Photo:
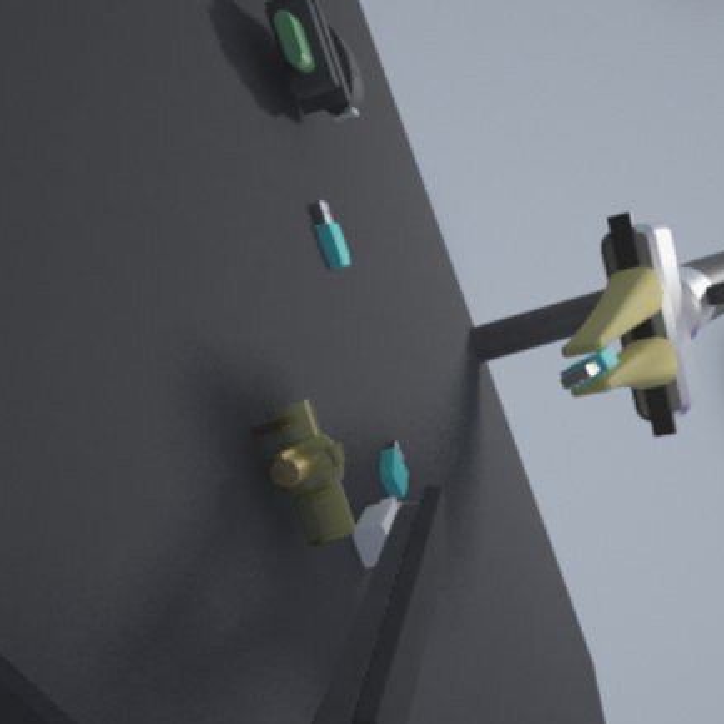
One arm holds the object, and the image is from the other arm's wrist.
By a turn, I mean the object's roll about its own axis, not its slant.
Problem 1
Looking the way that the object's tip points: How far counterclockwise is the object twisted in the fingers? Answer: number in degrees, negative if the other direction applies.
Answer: -15
